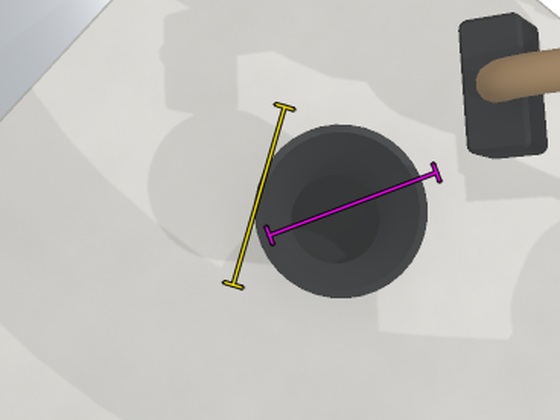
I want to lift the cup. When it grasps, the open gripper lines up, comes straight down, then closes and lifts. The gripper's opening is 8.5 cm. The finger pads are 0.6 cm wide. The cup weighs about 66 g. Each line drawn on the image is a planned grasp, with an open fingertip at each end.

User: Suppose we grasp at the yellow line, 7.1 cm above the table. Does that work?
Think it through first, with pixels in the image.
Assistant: Open fingertips: [233, 284] and [284, 106]
Way in: clear.
The fingers overlap it by 2.6 cm from their tips.
They only catch its edge, so the first finger pushes it aside.
Answer: No
